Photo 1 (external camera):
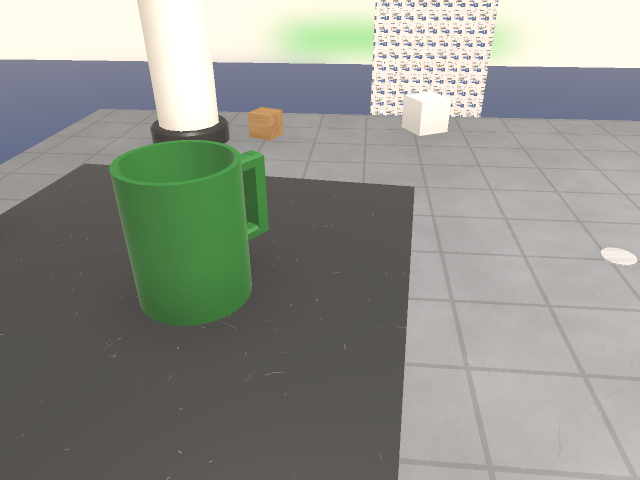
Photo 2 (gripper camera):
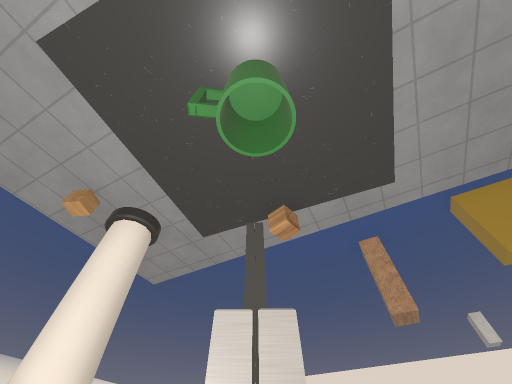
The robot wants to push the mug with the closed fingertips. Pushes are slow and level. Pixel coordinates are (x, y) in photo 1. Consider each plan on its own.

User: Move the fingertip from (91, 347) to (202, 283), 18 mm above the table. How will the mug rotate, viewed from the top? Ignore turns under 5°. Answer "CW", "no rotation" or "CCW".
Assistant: CCW

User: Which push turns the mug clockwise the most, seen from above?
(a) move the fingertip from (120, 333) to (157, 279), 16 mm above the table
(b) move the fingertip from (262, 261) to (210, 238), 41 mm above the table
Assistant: (a)
